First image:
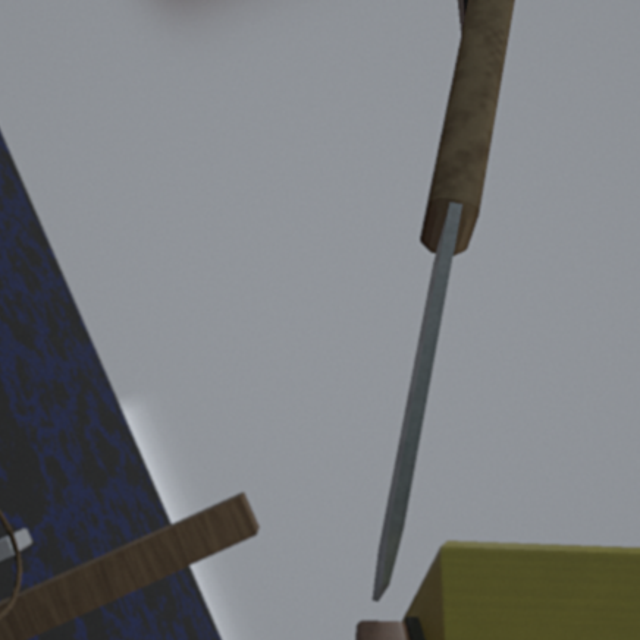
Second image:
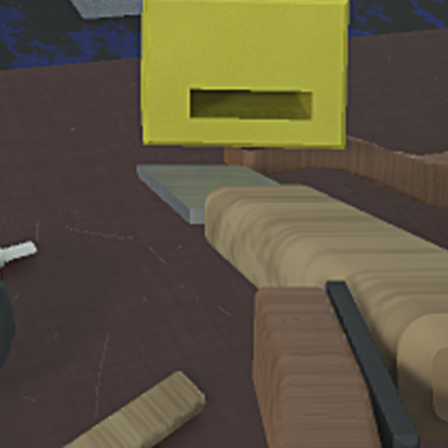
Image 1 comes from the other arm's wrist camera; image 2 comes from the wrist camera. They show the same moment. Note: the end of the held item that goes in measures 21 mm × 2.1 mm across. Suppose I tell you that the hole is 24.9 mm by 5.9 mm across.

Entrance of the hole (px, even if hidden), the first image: (484, 583)
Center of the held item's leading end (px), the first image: (380, 593)
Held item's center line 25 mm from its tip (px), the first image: (409, 435)
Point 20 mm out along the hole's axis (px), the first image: (473, 444)
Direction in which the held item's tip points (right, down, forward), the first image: [-0.22, 0.87, -0.43]
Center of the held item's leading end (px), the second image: (186, 167)
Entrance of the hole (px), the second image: (251, 104)
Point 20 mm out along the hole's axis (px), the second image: (263, 131)
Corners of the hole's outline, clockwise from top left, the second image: (190, 88), (312, 91), (312, 120), (189, 117)
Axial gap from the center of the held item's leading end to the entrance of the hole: 0.14 cm
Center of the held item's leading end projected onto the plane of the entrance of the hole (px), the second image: (185, 165)
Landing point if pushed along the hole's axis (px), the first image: (380, 603)
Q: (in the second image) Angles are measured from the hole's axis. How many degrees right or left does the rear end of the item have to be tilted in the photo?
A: 10° left.
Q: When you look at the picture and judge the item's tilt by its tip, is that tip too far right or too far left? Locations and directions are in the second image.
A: The tip is too far left.
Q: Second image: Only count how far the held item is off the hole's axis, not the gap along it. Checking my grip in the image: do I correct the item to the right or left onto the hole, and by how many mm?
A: Right, 16.4 mm
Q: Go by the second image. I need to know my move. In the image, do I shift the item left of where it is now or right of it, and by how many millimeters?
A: Right of it, 16.4 mm
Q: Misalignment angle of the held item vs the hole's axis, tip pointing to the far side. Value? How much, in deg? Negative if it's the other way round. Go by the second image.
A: 8
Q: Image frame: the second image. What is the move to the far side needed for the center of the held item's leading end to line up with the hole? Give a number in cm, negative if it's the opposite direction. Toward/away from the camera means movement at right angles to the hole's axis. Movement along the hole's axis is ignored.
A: -0.81
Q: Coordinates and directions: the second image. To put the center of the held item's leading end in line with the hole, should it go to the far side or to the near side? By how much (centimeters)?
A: 0.81 cm to the near side
